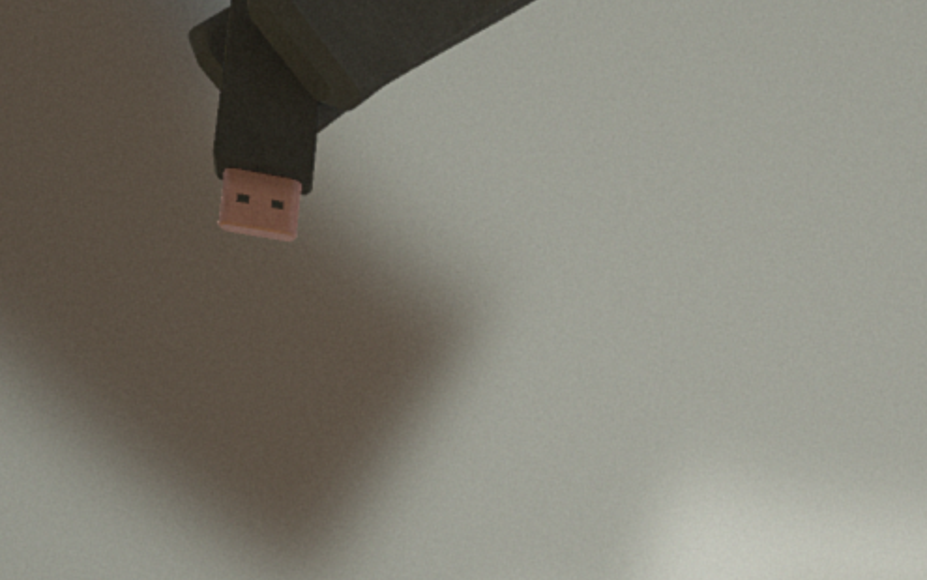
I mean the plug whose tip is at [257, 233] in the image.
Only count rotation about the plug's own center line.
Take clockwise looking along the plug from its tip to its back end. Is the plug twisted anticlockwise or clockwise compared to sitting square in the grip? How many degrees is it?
25.7° anticlockwise
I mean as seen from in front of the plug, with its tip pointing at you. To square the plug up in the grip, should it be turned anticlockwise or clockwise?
clockwise
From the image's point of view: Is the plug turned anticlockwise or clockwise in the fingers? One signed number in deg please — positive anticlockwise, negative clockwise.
25.7
